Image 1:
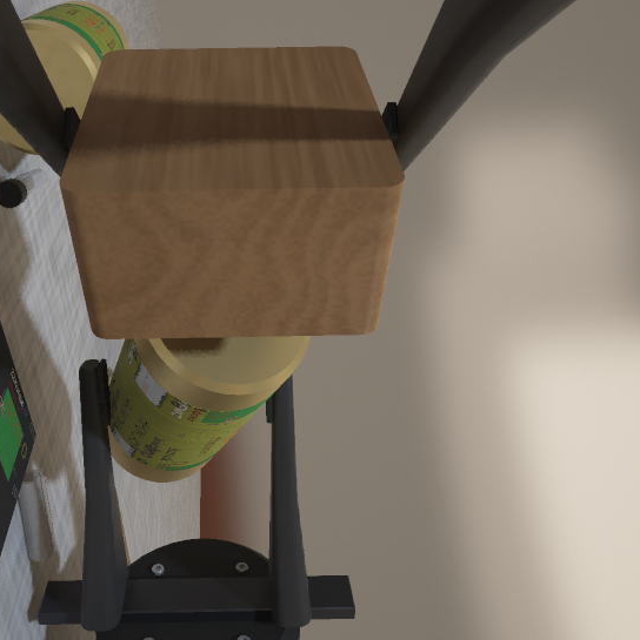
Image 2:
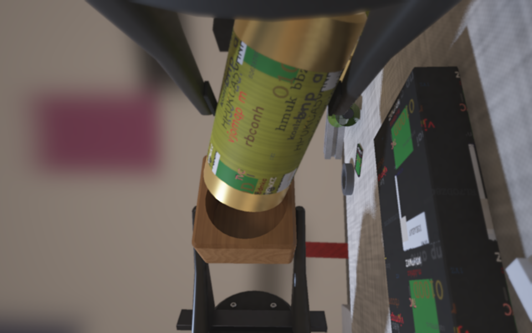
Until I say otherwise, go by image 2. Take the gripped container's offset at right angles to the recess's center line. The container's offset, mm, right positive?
0.8 mm

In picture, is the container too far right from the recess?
Yes

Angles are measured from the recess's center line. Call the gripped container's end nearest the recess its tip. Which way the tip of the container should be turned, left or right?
It should be turned to the right.

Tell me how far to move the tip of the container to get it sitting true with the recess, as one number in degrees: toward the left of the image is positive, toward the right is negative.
-20°

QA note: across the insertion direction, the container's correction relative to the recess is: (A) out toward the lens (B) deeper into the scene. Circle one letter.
A

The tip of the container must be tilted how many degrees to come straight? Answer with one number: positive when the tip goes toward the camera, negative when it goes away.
-16°

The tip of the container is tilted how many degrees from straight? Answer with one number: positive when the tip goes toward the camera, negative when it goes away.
+16°
